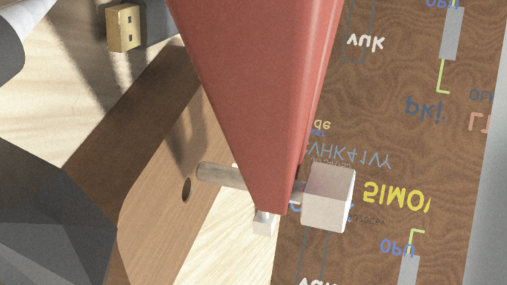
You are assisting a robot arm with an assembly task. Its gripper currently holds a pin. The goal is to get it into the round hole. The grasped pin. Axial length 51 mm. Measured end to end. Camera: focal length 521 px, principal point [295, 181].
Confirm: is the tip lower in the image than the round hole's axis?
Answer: no

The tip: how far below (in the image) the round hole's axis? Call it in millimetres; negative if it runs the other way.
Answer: -7.1

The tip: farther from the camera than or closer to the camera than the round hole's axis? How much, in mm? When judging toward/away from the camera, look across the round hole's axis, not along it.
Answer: closer, 8.1 mm

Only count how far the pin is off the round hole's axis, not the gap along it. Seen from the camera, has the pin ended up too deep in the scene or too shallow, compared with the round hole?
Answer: Too shallow

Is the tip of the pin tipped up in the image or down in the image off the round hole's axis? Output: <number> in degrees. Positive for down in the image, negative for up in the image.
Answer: -1

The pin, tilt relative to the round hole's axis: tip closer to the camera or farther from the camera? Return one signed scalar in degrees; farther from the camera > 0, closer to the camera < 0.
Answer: 0
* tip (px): [198, 170]
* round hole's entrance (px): [187, 189]
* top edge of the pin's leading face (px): [199, 163]
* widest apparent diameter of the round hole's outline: 25 px
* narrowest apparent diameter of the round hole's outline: 9 px
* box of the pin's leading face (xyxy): [195, 163, 201, 177]
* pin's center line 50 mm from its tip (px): [346, 201]
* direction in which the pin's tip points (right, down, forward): [-0.97, -0.20, 0.16]
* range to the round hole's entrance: 18.5 cm
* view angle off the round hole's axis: 70 degrees
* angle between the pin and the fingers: 90 degrees
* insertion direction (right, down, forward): [-0.97, -0.18, 0.16]
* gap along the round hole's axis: 5.3 mm
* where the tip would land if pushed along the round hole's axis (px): [183, 167]
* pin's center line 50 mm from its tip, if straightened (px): [347, 198]
